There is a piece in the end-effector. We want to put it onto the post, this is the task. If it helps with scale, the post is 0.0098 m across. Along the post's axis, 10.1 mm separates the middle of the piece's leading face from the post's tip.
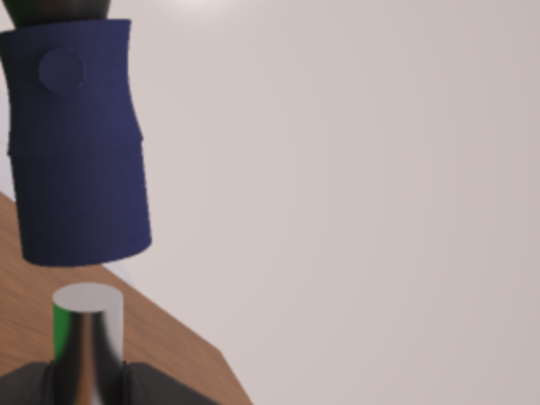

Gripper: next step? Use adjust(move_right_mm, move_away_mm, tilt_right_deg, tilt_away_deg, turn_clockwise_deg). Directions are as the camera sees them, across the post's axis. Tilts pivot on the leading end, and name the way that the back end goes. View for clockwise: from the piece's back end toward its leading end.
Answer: adjust(0.0, 8.5, 6, -8, 0)
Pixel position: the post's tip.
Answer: (87, 296)
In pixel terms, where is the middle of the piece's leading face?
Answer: (87, 250)
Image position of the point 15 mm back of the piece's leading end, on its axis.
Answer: (73, 130)
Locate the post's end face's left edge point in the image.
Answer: (52, 297)
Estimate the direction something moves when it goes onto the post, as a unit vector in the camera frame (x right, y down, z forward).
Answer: [0.00, 0.97, 0.26]
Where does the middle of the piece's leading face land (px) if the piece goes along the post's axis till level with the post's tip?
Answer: (87, 324)
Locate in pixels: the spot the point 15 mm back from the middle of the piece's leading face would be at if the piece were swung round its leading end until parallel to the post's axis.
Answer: (87, 131)
